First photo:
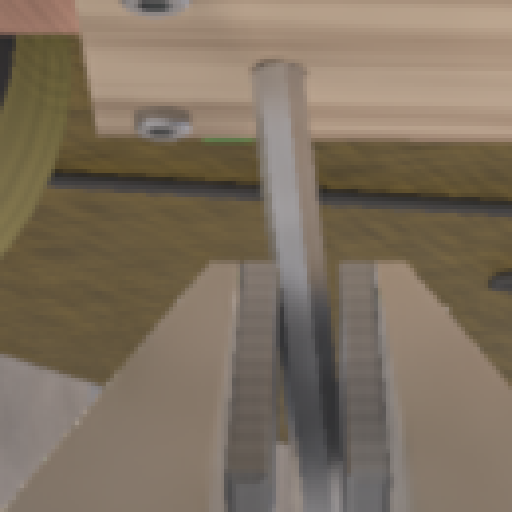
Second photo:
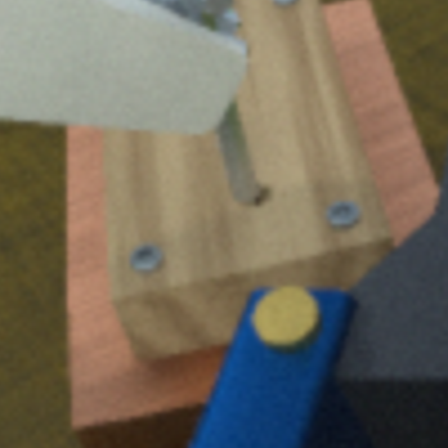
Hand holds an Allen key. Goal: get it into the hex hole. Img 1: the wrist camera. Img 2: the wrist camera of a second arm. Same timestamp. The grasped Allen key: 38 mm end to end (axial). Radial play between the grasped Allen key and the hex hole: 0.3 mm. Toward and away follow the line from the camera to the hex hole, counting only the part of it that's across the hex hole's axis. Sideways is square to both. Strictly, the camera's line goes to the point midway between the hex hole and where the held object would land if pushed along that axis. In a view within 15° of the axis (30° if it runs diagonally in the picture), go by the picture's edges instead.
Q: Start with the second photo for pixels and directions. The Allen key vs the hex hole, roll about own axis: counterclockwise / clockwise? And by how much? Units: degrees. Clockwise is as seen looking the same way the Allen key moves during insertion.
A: Hard to tell from this view: probably between 14° clockwise and 22° counterclockwise. A closer look or another angle would help.
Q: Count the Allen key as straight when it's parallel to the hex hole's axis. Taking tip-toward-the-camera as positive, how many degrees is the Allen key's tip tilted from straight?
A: 6 degrees
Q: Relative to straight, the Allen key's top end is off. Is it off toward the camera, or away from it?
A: away
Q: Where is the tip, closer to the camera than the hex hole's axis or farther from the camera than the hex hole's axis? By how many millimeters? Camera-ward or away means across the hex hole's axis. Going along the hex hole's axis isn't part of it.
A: 0 mm
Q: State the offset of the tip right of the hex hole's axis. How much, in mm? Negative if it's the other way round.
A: -1
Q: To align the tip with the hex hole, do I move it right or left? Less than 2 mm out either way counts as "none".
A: none
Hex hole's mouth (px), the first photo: (277, 71)
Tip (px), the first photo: (276, 69)
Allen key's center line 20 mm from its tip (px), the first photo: (304, 331)
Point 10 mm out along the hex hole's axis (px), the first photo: (277, 199)
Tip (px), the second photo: (246, 195)
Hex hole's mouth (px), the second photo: (256, 194)
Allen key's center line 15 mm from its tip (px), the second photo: (221, 104)
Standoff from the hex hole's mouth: 0 mm
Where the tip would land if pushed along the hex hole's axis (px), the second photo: (247, 197)
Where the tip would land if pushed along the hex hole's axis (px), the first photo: (276, 64)
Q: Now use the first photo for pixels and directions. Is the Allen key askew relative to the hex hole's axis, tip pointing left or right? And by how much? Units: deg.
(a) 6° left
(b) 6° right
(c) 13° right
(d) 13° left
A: a
